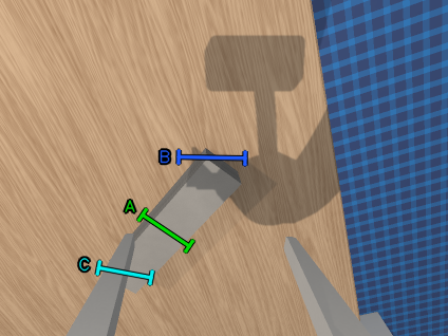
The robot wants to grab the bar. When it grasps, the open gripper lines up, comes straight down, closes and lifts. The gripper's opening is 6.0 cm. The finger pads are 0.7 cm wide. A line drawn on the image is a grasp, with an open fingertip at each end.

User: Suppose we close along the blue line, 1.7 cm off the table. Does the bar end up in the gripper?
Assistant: No
